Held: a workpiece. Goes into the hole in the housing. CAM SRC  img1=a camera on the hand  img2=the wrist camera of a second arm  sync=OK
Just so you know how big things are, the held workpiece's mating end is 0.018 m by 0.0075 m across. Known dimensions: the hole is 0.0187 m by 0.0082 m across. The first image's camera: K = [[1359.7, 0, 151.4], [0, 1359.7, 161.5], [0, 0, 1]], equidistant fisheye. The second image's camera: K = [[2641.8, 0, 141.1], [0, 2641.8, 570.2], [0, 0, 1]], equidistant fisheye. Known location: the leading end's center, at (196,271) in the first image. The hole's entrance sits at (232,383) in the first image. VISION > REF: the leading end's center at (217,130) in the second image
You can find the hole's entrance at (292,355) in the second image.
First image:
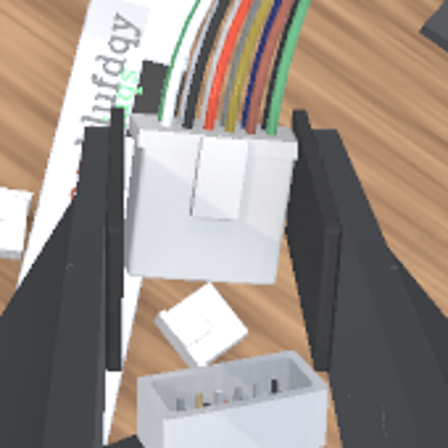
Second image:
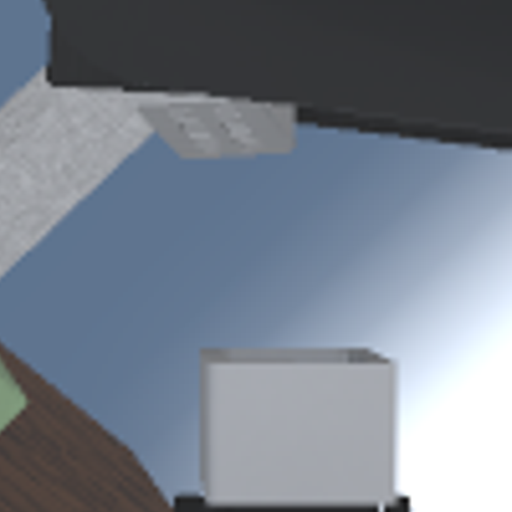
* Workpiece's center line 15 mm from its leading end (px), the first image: (213,151)
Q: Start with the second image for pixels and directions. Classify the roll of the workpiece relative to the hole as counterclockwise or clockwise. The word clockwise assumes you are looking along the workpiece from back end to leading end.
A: Clockwise
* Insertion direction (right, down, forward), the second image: [0.00, 0.99, 0.12]
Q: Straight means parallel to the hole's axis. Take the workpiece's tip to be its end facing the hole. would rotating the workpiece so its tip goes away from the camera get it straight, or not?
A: yes
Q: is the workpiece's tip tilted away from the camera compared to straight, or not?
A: no
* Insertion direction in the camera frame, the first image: [0.01, 0.94, 0.34]
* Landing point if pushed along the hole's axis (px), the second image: (216,357)
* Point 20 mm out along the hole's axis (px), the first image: (234,233)
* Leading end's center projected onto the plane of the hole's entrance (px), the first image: (196,370)
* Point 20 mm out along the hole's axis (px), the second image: (293,29)
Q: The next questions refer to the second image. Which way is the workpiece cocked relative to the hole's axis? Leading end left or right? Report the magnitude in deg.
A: Right, 3°
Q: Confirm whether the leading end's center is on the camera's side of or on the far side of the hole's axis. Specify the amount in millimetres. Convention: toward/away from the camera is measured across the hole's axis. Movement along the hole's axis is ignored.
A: Camera's side, 3.1 mm
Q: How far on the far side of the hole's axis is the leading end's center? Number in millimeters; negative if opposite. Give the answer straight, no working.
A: -3.1
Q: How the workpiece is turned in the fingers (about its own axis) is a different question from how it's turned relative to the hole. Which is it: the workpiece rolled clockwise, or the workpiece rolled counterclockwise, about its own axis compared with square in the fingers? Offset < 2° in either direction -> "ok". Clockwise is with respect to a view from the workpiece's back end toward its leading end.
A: Counterclockwise
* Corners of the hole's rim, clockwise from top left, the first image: (149,381), (288,356), (315,385), (171,413)
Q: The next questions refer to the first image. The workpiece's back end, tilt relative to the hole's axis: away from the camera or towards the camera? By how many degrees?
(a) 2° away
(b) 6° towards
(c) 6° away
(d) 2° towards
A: c
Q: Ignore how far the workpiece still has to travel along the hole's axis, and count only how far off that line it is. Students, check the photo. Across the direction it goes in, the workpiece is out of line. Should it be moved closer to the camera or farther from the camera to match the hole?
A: Closer
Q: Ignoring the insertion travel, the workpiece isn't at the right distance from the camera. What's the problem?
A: It's too far from the camera.
